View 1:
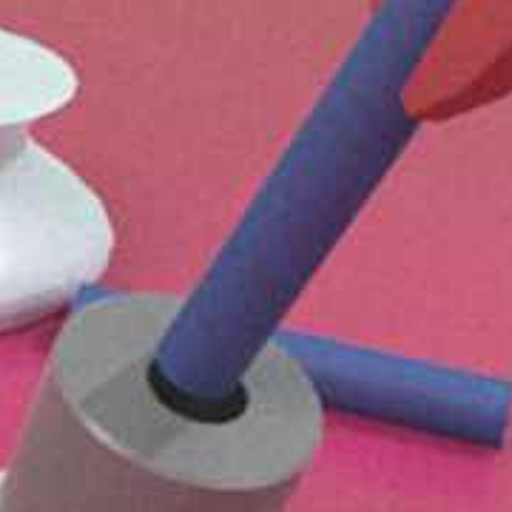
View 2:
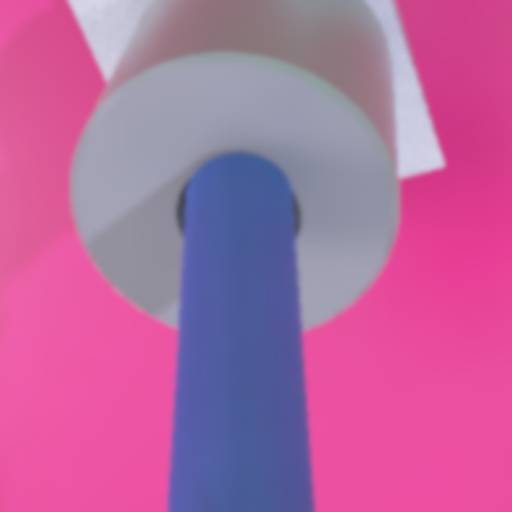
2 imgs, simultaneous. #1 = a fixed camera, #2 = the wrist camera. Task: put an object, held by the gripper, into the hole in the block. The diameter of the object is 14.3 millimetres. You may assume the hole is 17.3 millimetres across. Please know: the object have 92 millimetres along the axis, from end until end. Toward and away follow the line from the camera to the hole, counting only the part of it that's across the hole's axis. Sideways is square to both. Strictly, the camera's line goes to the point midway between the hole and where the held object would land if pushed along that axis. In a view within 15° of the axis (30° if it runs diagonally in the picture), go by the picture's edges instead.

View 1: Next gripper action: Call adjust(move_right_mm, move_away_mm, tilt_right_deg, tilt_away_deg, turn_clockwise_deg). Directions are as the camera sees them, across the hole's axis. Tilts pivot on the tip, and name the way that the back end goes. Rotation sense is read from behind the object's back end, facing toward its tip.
adjust(1.6, -3.4, -8, 2, 0)
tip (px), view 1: (196, 365)
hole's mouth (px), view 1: (197, 386)
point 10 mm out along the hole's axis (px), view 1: (218, 341)
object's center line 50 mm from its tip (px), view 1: (348, 142)
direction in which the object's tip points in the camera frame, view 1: [-0.33, 0.59, 0.74]
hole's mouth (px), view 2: (238, 217)
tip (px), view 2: (239, 197)
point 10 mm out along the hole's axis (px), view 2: (230, 257)
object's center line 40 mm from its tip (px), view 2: (240, 420)
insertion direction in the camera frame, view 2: [0.11, -0.50, 0.86]
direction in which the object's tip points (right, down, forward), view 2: [0.00, -0.58, 0.81]
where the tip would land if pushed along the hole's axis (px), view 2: (240, 193)
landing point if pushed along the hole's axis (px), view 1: (193, 370)
